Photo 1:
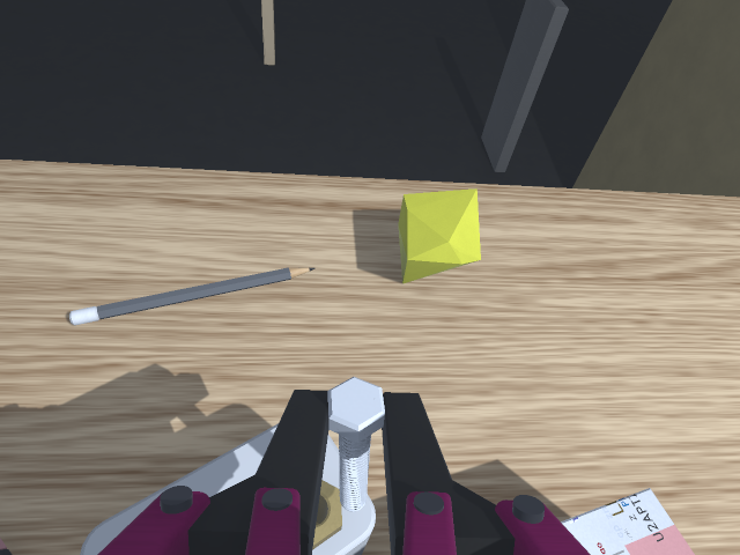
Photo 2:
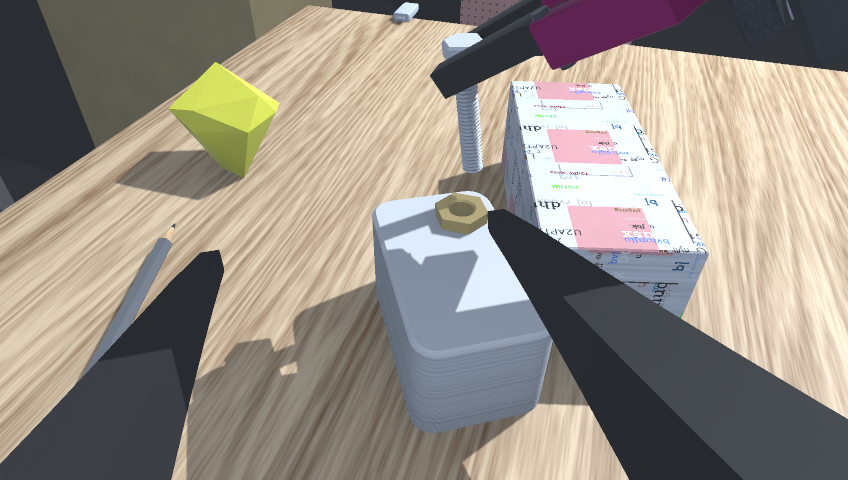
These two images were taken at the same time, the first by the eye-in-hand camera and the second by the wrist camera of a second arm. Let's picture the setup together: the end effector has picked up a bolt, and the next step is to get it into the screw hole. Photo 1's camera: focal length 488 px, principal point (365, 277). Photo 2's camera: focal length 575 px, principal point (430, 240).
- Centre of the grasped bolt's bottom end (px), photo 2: (472, 167)
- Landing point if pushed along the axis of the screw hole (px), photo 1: (349, 510)
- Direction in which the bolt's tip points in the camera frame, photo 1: [-0.03, 0.74, 0.67]
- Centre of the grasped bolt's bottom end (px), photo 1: (353, 498)
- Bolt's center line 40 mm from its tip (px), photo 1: (355, 424)
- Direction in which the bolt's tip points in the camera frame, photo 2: [0.11, 0.75, 0.66]
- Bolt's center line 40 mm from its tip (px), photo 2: (464, 68)
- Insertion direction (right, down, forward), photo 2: [-0.02, 0.77, 0.64]
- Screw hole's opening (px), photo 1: (312, 508)
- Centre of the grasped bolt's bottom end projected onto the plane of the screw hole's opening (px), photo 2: (470, 191)
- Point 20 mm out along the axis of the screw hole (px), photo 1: (314, 486)
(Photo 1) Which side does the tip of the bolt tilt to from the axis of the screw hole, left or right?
Right
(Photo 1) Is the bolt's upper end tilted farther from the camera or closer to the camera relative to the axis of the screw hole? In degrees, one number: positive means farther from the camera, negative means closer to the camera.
6
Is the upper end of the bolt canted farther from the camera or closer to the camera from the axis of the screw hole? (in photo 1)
Farther
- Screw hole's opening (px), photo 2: (461, 207)
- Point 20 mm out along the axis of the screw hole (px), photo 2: (464, 162)
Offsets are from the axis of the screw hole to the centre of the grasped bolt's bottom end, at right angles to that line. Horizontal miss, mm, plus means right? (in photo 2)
3 mm
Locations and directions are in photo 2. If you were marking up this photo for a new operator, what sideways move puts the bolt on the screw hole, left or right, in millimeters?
Left, 3 mm
